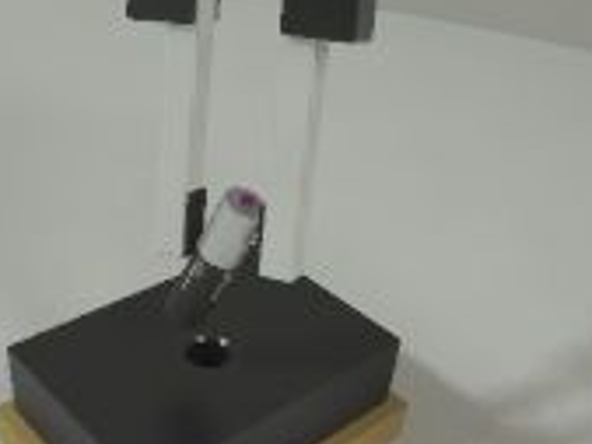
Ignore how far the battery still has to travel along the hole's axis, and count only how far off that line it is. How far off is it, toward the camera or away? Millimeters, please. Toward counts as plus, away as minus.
+6.3 mm
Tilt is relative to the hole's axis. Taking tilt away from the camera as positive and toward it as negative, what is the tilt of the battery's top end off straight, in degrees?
-10.2°
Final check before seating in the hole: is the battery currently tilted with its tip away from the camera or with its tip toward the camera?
It is tilted with its tip 10.2° away from the camera.
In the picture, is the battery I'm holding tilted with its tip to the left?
Yes
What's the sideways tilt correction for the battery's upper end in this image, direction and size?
Left, 19.2°
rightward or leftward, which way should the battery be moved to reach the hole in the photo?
rightward
